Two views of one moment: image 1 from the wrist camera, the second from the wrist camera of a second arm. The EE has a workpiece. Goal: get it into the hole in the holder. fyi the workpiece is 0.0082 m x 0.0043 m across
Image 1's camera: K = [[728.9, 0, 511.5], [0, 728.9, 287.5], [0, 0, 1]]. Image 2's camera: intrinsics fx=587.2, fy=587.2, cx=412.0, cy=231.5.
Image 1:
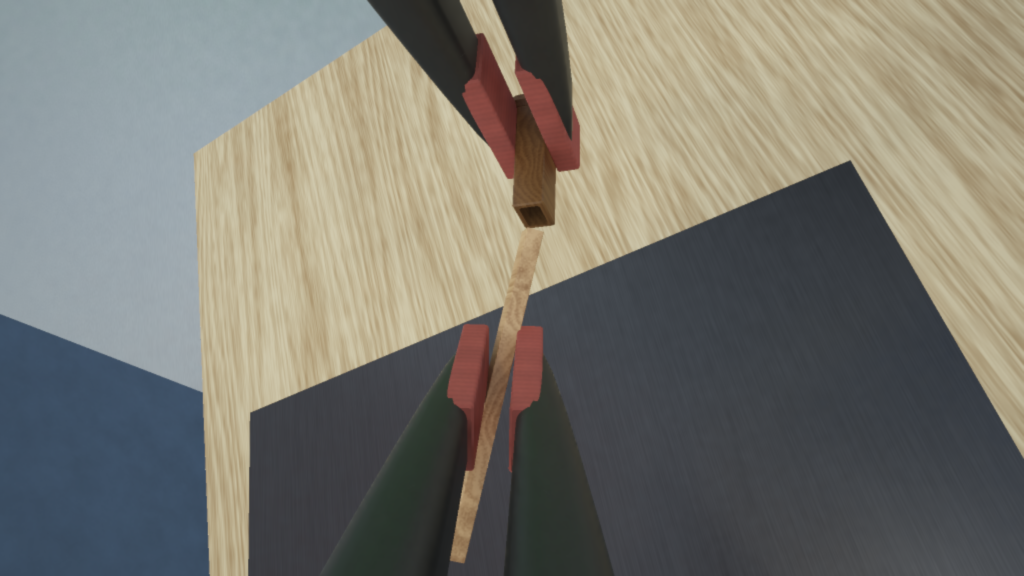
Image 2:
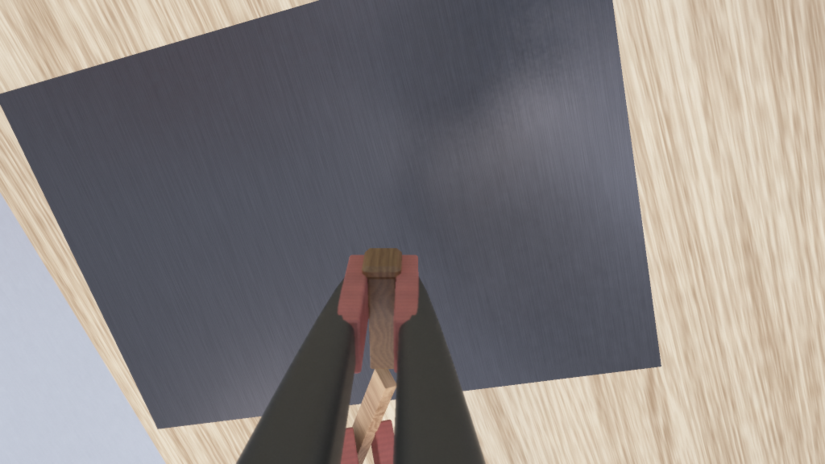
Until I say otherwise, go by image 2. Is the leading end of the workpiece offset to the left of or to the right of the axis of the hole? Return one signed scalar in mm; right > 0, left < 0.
0.3

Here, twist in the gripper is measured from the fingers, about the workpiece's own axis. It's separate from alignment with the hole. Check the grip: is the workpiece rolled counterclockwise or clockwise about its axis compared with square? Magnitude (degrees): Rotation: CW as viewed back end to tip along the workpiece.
Clockwise, 12°

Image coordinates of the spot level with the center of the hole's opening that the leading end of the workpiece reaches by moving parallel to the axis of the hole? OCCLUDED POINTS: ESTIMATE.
(385, 361)

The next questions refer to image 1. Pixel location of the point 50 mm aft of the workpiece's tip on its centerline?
(485, 427)

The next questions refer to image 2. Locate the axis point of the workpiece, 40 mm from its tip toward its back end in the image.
(357, 446)

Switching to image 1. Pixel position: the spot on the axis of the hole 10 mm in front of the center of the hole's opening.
(532, 250)

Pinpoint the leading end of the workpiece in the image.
(532, 231)

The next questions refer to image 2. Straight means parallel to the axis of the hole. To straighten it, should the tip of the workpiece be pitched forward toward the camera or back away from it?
The tip should be pitched back away from the camera.

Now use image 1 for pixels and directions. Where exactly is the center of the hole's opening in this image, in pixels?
(533, 216)

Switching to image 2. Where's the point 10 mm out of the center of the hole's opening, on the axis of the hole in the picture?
(385, 384)

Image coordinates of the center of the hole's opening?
(384, 358)

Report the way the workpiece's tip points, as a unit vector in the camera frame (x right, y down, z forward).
[0.28, -0.76, -0.58]

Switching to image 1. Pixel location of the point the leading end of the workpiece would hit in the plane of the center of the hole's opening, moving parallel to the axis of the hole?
(533, 212)

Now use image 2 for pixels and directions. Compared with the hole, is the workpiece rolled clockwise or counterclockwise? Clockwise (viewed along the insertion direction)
Clockwise

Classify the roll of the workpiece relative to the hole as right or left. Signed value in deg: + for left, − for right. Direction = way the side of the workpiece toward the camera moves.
-30

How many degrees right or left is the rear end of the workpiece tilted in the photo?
16° left.

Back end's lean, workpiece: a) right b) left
b

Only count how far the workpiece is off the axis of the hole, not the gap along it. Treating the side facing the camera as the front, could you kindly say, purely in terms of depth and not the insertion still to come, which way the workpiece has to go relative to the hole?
Toward the back

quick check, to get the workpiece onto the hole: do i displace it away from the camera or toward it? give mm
away from the camera, 1.9 mm

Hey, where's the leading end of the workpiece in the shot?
(385, 376)
